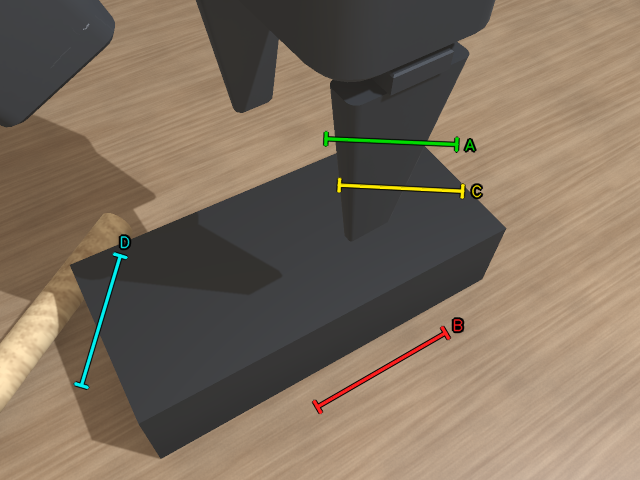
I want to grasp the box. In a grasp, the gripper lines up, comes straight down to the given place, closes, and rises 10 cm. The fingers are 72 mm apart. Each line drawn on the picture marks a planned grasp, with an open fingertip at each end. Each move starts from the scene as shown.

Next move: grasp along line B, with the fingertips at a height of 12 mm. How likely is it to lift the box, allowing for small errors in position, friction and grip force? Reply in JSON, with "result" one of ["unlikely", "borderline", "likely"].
{"result": "unlikely"}

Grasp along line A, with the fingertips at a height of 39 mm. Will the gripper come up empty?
Yes.

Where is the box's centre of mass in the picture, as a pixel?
(296, 272)
